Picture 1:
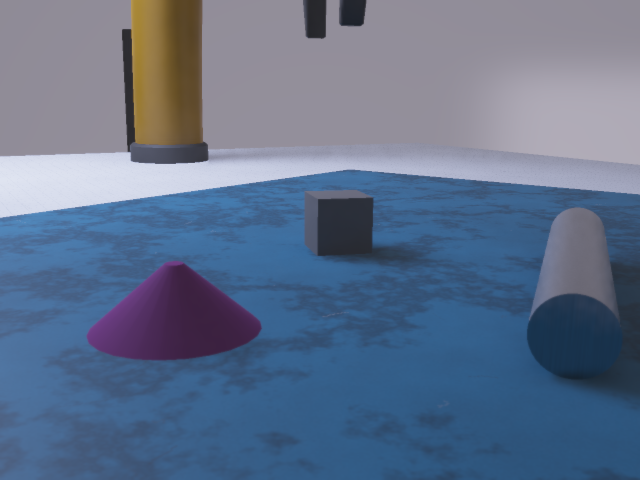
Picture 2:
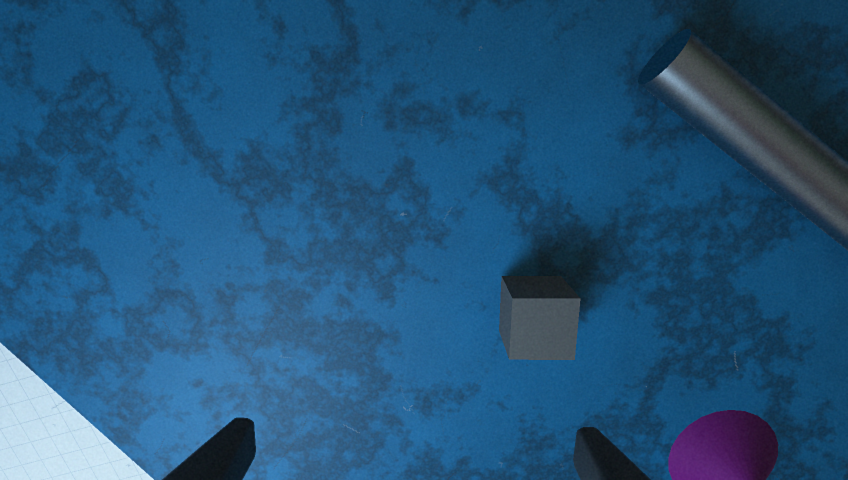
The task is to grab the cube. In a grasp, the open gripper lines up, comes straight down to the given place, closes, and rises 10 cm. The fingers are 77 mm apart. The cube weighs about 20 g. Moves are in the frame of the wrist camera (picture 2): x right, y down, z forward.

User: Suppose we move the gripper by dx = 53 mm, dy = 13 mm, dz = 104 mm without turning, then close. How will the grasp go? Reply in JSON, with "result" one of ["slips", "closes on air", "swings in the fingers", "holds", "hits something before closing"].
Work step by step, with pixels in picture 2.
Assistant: Open fingertips: [450, 369] and [615, 373]
Their height above the table: 12 mm
Way in: clear.
Between the pads: nothing. They close 8 mm to the side of it.
Answer: {"result": "closes on air"}
